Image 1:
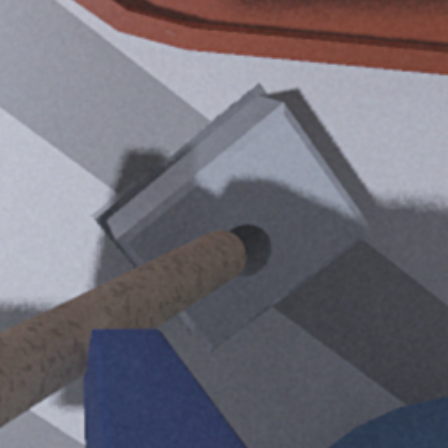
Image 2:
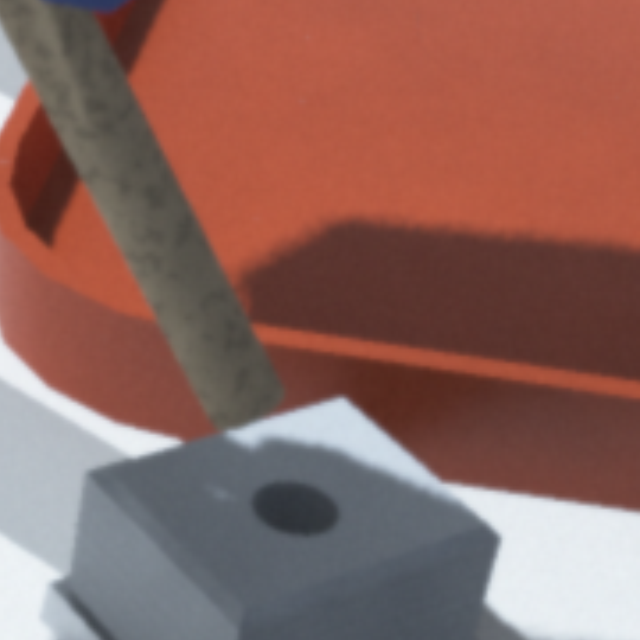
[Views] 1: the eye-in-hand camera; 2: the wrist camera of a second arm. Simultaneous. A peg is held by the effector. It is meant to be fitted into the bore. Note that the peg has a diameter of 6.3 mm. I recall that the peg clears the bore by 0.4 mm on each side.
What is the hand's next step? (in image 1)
Swing the peg's rear end 33 degrees right, pivoting on its tip. Shift the peg 5 mm right and 1 mm toward the bottom of the picture. Then guide it straight in.
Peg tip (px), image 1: [220, 255]
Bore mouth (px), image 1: [244, 250]
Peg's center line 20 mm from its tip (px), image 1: [153, 293]
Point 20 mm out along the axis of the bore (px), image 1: [293, 296]
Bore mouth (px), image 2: [295, 508]
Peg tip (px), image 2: [247, 406]
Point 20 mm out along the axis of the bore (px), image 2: [340, 295]
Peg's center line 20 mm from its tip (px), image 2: [136, 192]
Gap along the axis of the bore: 8 mm
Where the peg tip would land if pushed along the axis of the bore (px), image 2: [232, 486]
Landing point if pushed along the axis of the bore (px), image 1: [206, 240]
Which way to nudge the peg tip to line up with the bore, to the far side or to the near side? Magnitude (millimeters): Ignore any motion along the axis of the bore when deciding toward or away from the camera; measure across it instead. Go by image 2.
1 mm to the near side
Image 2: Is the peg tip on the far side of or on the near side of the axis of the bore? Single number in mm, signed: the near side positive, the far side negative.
-1
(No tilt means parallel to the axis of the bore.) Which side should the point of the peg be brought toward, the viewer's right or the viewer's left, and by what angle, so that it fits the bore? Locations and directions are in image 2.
The viewer's left, 34°
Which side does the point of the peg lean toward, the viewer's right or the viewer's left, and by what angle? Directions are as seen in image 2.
The viewer's right, 34°
